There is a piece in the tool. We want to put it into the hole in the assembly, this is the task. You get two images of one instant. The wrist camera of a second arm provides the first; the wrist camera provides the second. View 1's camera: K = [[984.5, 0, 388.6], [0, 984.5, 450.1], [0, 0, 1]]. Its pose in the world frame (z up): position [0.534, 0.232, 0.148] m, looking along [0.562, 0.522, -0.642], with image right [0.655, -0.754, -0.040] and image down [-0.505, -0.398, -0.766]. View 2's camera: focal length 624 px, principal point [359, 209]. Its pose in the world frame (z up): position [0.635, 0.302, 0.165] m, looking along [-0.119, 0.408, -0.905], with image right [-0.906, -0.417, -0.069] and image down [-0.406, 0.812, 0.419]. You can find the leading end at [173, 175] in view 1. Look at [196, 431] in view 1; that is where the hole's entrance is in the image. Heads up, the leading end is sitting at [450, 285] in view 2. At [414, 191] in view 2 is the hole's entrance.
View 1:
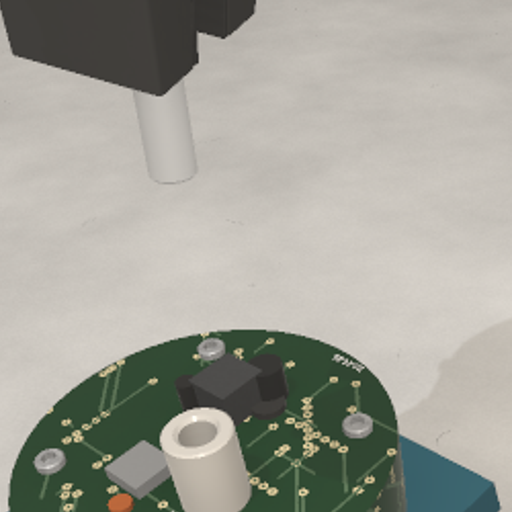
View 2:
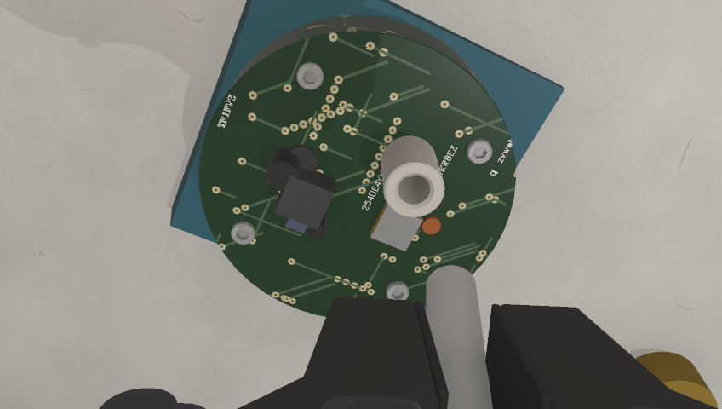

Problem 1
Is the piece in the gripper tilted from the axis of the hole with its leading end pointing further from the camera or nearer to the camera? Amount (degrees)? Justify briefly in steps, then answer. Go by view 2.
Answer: Leading end at [450, 285]
20 mm back along its center line: [457, 384]
If it were straight, that would be at [476, 390]
The difference has a component of 8.4 px nearer to the camera
At about 7.13 px/mm, that's 8.4 / 7.13 = 1.2 mm
Its back end leans asin(1.2 / 20) = 3° that way, so its leading end points further from the camera
=> Further, 3 deg

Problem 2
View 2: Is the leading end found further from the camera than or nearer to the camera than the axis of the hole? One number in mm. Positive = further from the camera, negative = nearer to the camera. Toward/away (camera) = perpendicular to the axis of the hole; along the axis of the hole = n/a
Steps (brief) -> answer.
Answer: View 2: leading end at [450, 285], hole at [414, 191]
View 1: leading end at [173, 175], hole at [196, 431]
Let g be the gap along the axis, d the offset away from view 2's camera, and s the offset to the right in view 2
s ≈ 2.6 mm
In view 2 it looks 13.4 mm out along the axis: 0.43 g + 0.9 d - 0.02 s = 13.4
In view 1 it looks 34.4 mm out along the axis: 0.77 g + 0.24 d - 0.59 s = 34.4
Solving: g = 49.4 mm, d = -8.6 mm
=> -8.6

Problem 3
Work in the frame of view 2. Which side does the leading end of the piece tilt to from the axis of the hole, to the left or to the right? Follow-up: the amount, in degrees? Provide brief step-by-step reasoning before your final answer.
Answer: Leading end at [450, 285]
20 mm back along its center line: [457, 384]
If it were straight, that would be at [476, 390]
The difference has a component of 17.1 px to the left
At about 9.45 px/mm, that's 17.1 / 9.45 = 1.8 mm
Its back end leans asin(1.8 / 20) = 5° that way, so its leading end points to the right
=> Right, 5 deg

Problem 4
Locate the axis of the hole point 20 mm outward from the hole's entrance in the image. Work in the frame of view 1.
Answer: [168, 339]

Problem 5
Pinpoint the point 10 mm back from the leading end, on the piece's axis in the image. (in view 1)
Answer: [161, 102]

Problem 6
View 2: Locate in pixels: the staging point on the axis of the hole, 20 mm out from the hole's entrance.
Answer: [423, 237]

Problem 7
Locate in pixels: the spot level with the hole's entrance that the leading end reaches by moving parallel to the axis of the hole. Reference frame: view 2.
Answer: [418, 150]

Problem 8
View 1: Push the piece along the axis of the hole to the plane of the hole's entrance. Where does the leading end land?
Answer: [244, 439]

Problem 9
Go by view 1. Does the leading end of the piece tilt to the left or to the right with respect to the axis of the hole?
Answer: Left

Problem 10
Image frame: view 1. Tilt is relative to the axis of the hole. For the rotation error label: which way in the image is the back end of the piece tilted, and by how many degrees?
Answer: Right, 5°
